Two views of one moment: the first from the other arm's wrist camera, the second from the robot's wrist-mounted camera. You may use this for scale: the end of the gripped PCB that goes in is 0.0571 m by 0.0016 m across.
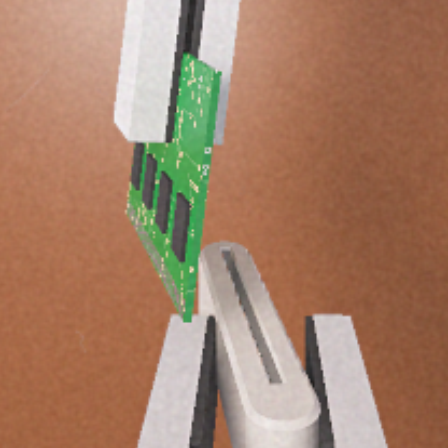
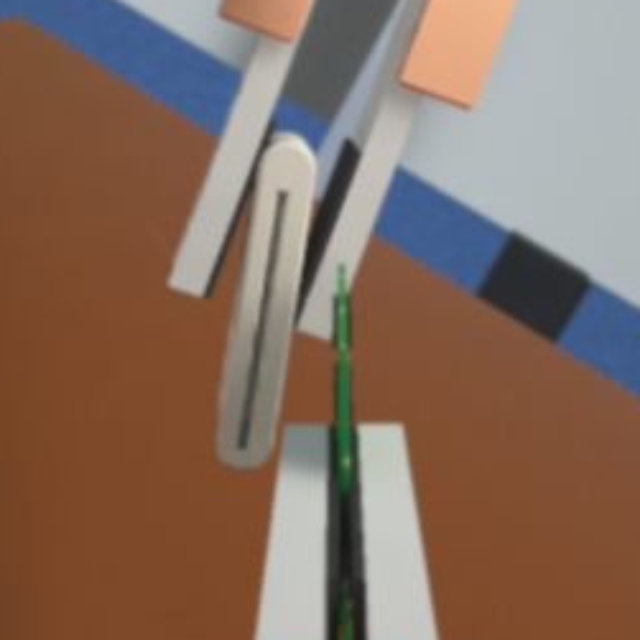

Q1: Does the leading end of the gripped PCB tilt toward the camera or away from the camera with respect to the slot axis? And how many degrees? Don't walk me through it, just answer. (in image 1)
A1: 1° toward

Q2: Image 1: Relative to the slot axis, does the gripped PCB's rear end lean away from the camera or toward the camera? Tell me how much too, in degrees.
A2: 1° away

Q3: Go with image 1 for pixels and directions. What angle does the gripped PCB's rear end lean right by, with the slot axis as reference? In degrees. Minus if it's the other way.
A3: 7

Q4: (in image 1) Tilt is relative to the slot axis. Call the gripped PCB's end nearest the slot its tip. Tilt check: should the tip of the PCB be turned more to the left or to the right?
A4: right

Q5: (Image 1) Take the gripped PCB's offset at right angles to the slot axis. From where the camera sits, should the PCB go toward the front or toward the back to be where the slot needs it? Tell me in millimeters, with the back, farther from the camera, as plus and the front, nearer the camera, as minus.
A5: -9 mm

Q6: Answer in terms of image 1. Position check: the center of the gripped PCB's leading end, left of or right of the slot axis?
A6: Left

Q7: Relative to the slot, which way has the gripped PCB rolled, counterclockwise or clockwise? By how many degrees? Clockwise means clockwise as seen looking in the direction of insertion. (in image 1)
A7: 10° counterclockwise

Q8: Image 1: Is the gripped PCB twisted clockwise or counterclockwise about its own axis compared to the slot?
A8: Counterclockwise
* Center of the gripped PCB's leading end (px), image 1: (153, 259)
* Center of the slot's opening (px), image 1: (246, 302)
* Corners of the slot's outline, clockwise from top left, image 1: (221, 248), (229, 247), (282, 379), (271, 381)
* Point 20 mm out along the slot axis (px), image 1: (246, 209)
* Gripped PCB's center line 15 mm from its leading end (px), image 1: (161, 193)
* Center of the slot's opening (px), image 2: (262, 322)
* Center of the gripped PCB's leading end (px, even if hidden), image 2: (342, 395)
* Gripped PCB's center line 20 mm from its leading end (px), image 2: (343, 441)
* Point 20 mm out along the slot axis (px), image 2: (265, 358)
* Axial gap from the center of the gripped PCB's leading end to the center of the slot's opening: 6 mm
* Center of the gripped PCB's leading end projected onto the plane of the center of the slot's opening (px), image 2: (339, 384)
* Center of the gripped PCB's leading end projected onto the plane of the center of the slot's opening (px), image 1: (153, 284)

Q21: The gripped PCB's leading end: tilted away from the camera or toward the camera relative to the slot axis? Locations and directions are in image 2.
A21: Away

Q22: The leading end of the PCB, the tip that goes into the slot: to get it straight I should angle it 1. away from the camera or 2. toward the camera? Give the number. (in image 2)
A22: 2

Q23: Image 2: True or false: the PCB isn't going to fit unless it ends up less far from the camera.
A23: True

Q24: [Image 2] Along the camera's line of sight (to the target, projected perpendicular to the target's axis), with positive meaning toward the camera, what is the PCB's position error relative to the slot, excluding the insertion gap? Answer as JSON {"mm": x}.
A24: {"mm": -18}
